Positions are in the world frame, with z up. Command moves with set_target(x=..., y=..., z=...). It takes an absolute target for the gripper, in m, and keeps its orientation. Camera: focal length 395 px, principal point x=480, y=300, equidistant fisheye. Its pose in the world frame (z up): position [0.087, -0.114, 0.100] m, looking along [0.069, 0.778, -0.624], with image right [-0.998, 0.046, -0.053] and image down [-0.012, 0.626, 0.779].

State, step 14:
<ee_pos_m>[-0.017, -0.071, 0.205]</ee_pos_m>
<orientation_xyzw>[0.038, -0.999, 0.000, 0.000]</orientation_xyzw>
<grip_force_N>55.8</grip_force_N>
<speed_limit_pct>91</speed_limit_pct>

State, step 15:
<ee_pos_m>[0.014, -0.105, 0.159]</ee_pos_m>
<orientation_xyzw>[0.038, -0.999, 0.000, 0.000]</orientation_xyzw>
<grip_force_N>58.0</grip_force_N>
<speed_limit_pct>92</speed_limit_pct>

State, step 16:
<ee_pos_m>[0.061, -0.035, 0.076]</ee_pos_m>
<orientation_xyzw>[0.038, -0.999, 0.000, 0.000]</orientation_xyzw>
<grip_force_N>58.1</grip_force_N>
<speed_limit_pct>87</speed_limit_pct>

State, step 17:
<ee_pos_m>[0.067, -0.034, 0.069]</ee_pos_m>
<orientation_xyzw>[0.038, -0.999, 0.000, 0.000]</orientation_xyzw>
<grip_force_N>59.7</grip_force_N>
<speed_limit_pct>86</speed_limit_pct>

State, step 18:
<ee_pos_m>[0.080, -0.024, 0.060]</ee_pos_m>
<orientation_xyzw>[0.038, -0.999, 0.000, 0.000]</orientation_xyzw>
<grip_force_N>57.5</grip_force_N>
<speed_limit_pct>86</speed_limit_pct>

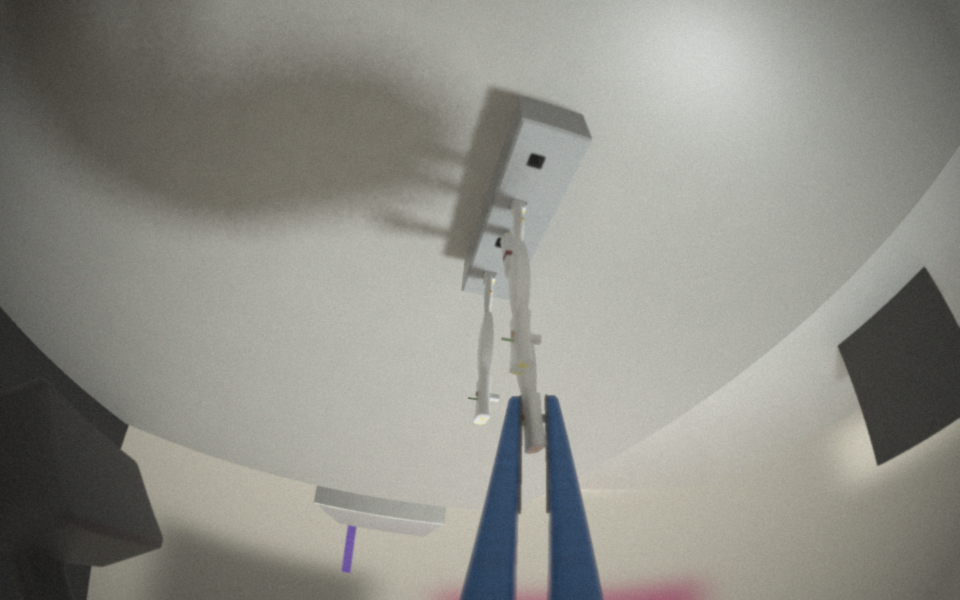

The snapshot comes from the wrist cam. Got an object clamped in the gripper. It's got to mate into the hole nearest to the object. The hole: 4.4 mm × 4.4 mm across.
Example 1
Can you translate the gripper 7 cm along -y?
set_target(x=0.080, y=-0.094, z=0.060)

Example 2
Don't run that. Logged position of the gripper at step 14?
[-0.017, -0.071, 0.205]

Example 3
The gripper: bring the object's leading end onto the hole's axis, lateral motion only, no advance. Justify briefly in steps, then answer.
Now at [0.080, -0.024, 0.060]
Move by [0.002, 0.005, 0.000]
x: 0.080 + 0.002 = 0.082
y: -0.024 + 0.005 = -0.019
z: 0.060 + 0.000 = 0.060
Final answer: set_target(x=0.082, y=-0.019, z=0.060)
